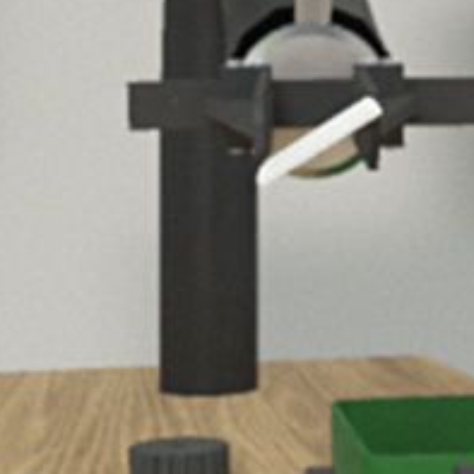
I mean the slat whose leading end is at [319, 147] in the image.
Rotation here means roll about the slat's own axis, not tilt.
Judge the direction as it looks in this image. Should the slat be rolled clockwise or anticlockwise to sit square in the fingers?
Clockwise

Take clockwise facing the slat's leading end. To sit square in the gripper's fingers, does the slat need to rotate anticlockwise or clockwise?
Clockwise

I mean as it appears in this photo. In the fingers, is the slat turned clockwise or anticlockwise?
Anticlockwise
